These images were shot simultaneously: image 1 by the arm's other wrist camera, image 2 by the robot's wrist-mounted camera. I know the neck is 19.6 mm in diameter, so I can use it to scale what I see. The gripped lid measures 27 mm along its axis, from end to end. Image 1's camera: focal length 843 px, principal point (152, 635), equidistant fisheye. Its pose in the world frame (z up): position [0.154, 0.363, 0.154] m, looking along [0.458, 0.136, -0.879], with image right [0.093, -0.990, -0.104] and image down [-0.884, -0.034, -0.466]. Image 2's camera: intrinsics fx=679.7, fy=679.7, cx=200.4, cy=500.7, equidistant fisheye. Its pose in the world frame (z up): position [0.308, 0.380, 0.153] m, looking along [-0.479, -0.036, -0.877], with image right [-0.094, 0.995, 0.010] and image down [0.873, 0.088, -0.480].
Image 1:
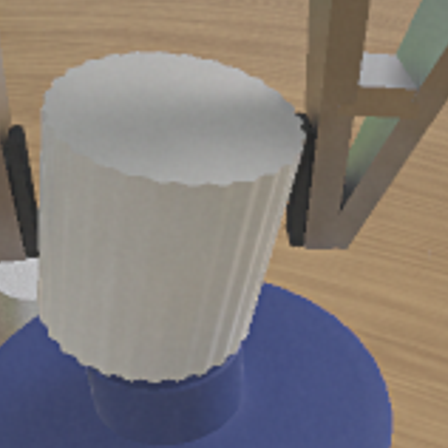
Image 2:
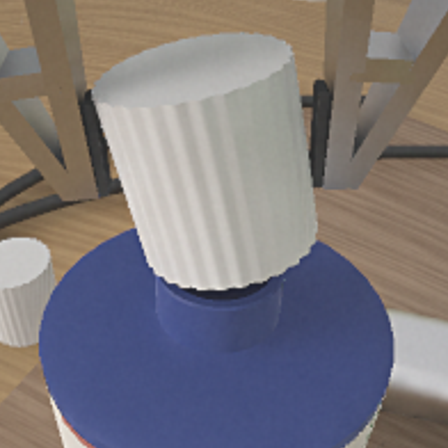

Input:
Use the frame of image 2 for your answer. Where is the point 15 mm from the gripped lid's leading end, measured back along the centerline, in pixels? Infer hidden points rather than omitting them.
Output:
(210, 146)
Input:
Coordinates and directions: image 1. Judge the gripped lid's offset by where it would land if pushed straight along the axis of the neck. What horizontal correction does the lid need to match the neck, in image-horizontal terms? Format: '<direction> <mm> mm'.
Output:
right 1.4 mm
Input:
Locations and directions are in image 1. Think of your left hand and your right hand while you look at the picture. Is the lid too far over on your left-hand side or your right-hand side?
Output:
It's too far over on the left-hand side.
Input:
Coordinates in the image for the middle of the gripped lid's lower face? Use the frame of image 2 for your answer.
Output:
(231, 236)
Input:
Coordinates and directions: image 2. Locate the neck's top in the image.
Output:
(220, 263)
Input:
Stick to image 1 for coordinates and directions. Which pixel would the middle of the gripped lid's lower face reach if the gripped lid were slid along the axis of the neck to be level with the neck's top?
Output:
(149, 335)
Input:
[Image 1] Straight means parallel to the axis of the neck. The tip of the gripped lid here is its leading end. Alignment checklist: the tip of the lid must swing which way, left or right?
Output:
right
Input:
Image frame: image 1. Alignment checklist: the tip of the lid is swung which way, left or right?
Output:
left
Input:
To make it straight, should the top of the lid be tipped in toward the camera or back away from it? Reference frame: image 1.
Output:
It should be tipped 6 degrees back away from the camera.
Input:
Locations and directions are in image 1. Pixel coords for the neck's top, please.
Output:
(161, 335)
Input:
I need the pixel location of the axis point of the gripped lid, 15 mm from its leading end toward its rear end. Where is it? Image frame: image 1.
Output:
(160, 203)
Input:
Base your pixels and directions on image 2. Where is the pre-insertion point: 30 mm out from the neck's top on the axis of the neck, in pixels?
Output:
(227, 84)
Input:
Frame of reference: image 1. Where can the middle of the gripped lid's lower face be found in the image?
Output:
(144, 302)
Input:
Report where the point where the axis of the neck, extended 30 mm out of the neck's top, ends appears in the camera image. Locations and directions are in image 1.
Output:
(131, 117)
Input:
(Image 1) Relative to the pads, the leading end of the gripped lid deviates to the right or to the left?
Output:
left
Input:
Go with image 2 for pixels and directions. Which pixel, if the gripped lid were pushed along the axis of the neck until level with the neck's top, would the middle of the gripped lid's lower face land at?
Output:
(229, 264)
